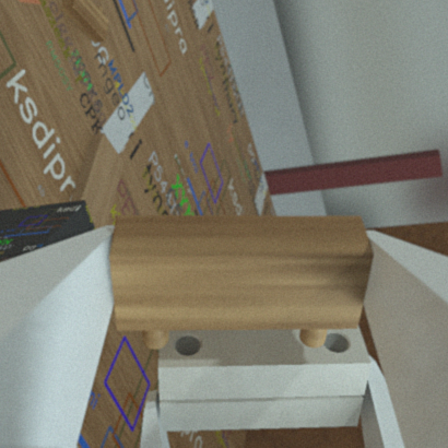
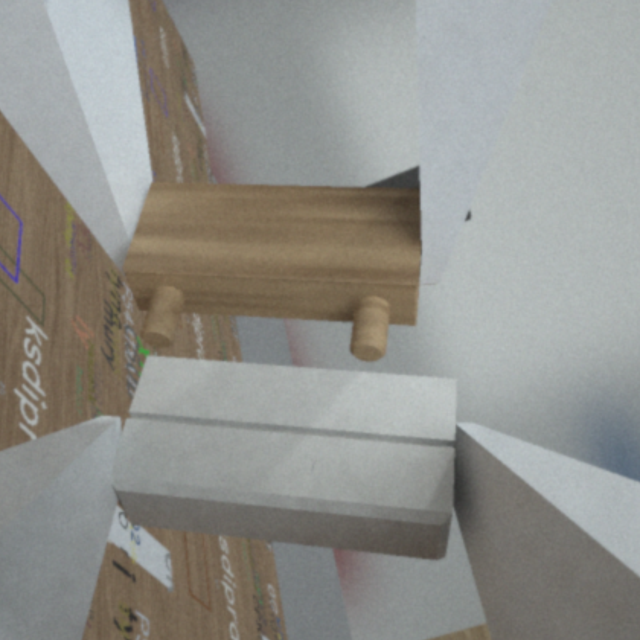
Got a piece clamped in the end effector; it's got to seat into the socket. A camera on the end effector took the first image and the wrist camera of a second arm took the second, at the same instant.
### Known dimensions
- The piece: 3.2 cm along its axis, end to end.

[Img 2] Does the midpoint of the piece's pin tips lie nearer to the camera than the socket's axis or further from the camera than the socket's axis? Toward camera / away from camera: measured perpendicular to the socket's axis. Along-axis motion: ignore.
nearer

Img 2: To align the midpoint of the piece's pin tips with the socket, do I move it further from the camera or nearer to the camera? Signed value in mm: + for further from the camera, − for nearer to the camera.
2.6

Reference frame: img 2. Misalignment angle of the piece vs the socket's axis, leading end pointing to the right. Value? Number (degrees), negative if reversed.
1

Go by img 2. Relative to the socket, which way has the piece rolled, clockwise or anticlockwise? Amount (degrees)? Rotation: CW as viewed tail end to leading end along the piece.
clockwise, 1 deg

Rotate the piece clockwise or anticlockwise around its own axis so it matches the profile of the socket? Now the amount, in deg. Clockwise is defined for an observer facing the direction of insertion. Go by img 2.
anticlockwise, 1 deg

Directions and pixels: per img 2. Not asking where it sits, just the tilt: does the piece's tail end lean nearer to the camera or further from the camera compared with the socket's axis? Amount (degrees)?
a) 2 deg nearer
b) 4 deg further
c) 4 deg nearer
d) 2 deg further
c

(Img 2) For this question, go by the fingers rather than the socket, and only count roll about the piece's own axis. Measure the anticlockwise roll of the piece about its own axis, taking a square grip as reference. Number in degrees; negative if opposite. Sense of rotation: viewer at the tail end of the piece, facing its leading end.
3

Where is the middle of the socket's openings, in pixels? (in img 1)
x=262, y=342

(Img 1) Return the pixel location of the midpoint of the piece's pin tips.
x=234, y=339

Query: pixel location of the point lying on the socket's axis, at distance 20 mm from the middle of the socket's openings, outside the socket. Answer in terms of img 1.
x=268, y=278

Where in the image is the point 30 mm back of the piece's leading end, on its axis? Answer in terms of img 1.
x=240, y=241

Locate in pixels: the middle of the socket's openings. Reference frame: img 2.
x=299, y=392

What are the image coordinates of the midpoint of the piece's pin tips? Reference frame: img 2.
x=259, y=346

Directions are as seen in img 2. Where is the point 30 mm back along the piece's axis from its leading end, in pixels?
x=285, y=214

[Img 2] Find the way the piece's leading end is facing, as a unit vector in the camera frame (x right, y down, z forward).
[-0.16, 0.81, -0.56]

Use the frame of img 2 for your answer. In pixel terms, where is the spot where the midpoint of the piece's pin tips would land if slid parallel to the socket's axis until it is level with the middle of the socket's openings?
x=253, y=373

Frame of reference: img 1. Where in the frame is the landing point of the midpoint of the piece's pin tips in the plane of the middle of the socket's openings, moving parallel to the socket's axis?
x=233, y=357

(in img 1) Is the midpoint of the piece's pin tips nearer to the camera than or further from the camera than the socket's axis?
nearer

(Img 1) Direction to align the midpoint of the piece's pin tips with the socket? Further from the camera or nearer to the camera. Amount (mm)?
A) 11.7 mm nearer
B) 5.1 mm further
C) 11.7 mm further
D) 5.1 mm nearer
B
